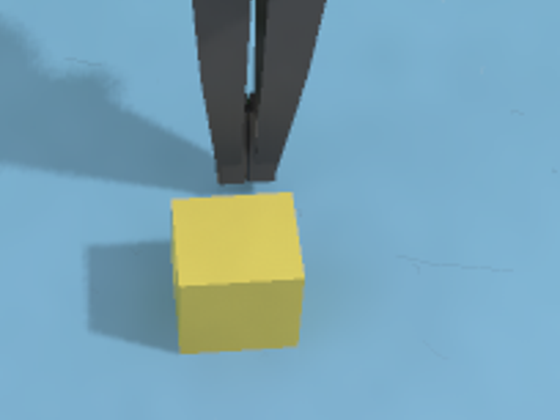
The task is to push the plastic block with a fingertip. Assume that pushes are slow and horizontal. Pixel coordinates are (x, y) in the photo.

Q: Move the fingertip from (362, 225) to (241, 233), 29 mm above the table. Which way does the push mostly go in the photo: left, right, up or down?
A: left

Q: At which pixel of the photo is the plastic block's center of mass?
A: (235, 274)

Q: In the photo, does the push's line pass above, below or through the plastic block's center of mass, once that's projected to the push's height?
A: Above it

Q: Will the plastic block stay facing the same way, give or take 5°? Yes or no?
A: No
